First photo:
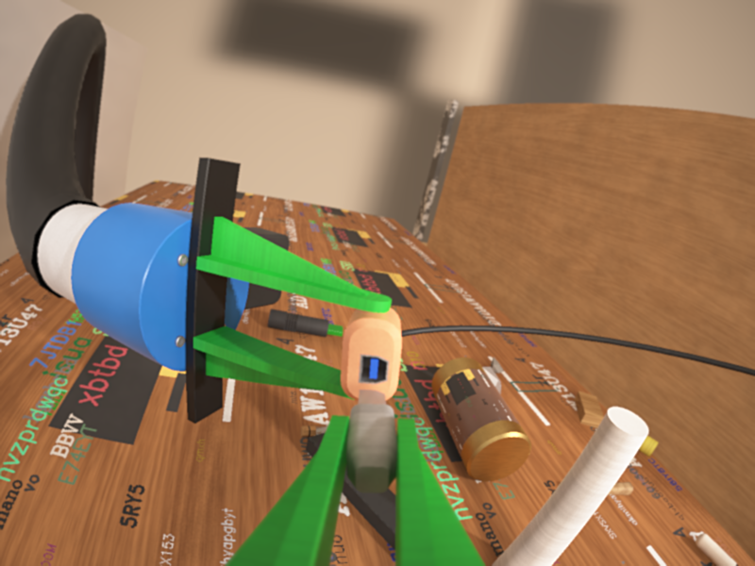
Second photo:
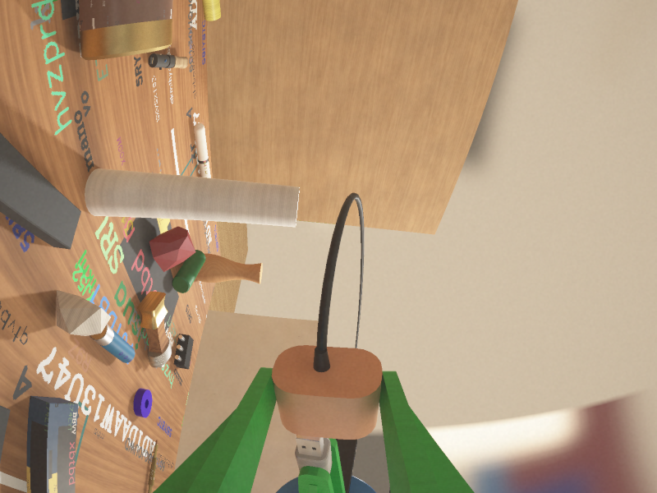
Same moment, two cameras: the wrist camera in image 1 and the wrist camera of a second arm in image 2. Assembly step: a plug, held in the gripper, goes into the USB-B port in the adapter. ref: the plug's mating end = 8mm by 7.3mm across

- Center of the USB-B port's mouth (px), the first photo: x=373, y=369
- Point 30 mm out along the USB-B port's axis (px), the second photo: x=327, y=459
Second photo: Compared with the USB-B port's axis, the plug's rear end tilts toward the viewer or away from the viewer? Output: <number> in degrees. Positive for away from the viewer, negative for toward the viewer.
+3
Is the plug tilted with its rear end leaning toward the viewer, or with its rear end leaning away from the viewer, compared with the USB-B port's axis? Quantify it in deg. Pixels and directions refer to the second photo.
3° away
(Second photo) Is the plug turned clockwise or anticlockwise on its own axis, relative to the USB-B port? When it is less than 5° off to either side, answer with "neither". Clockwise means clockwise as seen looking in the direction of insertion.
neither
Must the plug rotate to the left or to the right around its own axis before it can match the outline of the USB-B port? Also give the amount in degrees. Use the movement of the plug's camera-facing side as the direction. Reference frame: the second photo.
3° right
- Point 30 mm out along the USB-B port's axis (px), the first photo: x=367, y=417
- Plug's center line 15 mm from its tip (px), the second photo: x=313, y=450
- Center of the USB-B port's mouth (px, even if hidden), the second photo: x=324, y=413
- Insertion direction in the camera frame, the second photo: [-0.03, -0.90, -0.43]
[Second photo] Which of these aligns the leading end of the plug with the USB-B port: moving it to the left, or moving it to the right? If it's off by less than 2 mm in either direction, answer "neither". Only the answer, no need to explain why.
Right
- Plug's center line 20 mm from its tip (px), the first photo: x=371, y=439
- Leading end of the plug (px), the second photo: x=309, y=430
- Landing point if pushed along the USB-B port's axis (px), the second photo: x=307, y=411
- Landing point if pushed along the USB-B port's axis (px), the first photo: x=373, y=385
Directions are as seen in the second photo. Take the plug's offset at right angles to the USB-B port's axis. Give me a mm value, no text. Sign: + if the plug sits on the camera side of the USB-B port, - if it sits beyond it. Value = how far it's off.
-2
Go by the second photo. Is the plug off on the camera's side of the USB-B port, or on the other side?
the other side
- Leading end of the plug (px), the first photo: x=372, y=402
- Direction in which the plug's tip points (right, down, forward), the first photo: [-0.01, -0.17, 0.99]
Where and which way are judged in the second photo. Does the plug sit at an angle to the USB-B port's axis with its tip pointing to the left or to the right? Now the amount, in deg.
1° left
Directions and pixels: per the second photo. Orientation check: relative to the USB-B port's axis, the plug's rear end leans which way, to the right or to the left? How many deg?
1° right
